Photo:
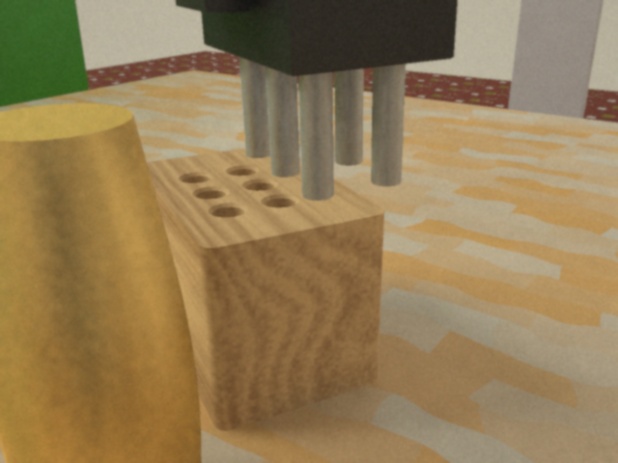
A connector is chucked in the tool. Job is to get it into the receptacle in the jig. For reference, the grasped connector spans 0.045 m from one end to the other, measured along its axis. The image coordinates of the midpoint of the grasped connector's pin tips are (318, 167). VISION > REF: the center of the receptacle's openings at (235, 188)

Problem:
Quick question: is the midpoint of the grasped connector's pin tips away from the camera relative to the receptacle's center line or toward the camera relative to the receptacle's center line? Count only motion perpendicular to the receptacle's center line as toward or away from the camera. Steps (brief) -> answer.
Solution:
Bottom at (318, 167), receptacle at (235, 188)
Gap along the axis ≈ 16.3 mm
Pushed straight in, it lands at (318, 253)
Its miss has a component of 66.7 px toward the camera
Scale that way ≈ 1.84 px/mm
Offset = 66.7 / 1.84 = 36.2 mm
So: Toward
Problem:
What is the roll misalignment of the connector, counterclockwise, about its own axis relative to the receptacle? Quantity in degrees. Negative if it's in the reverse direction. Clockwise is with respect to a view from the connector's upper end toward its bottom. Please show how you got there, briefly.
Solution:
Across its bottom, its midline runs from (276, 174) to (357, 160)
Matched to the receptacle, that would run from (276, 174) to (357, 160)
So it's rolled about 0°
So: 0
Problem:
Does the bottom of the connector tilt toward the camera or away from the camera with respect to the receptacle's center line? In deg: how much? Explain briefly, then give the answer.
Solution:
Bottom at (318, 167)
20 mm back along its center line: (315, 45)
If it were straight, that would be at (317, 45)
The difference has a component of 0.1 px toward the camera
At about 0.95 px/mm, that's 0.1 / 0.95 = 0.1 mm
Its upper end leans asin(0.1 / 20) = 0° that way
So: 0°
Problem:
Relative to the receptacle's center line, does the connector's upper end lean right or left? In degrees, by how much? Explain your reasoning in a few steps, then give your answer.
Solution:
Bottom at (318, 167)
20 mm back along its center line: (315, 45)
If it were straight, that would be at (317, 45)
The difference has a component of 2.3 px left
At about 6.37 px/mm, that's 2.3 / 6.37 = 0.4 mm
Its upper end leans asin(0.4 / 20) = 1° that way, so its bottom points right
So: Left, 1°
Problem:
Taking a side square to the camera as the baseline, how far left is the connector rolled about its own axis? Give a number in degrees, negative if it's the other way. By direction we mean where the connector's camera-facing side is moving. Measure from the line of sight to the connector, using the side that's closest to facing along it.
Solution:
-26
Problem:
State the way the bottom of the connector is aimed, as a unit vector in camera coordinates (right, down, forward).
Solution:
[0.03, 0.91, 0.41]
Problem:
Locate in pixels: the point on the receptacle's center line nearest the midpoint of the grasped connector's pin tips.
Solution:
(231, 119)
